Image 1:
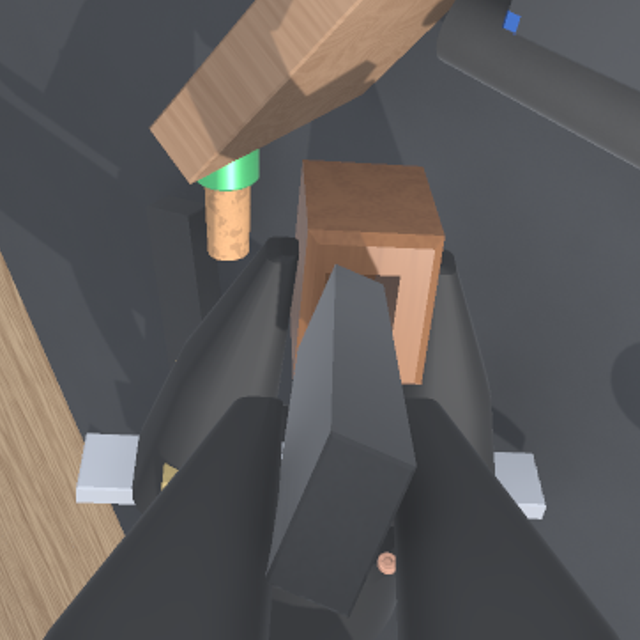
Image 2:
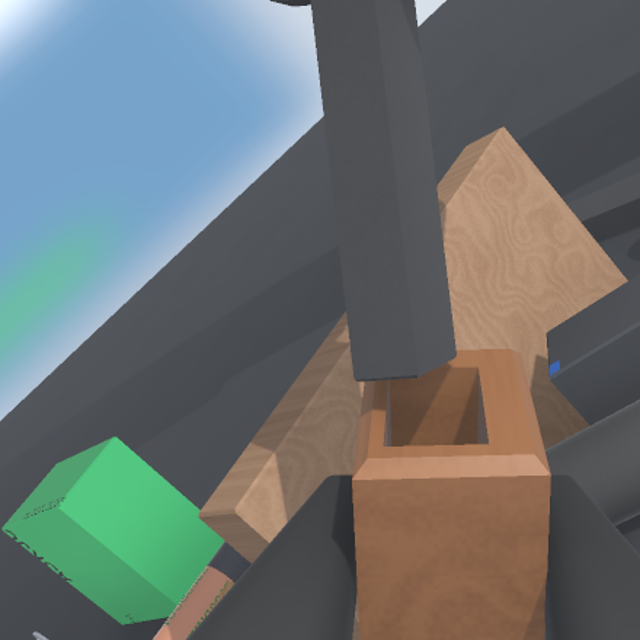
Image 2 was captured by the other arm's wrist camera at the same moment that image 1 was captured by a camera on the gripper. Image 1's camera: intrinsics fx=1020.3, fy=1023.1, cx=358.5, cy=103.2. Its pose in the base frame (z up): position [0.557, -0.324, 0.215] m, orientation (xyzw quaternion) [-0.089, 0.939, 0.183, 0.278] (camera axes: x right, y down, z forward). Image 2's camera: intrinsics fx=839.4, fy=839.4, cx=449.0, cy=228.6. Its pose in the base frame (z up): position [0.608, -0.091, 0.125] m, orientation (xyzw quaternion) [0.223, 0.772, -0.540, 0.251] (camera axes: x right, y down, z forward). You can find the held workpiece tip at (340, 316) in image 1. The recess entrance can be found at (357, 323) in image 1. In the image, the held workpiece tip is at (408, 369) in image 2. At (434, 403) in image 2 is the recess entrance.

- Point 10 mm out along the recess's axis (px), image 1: (361, 354)
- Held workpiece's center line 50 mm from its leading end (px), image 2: (371, 53)
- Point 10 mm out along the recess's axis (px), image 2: (434, 344)
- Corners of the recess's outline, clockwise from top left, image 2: (389, 368), (478, 366), (489, 444), (383, 446)
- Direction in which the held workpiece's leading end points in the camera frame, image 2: [0.12, 0.99, -0.03]
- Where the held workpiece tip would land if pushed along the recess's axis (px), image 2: (409, 390)
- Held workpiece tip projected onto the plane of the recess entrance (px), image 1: (339, 305)

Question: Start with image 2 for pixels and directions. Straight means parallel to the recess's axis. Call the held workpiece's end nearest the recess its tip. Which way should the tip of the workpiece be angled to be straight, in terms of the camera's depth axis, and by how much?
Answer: Away from the camera, 20°

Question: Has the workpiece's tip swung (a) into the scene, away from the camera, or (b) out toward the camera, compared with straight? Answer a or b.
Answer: b

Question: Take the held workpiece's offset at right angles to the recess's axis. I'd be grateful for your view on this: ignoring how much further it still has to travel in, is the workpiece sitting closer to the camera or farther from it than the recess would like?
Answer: farther

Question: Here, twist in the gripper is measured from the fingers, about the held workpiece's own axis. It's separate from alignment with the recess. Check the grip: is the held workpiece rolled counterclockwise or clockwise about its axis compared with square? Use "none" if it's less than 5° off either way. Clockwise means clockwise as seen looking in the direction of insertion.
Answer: Clockwise

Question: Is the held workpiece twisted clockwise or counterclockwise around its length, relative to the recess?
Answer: Clockwise
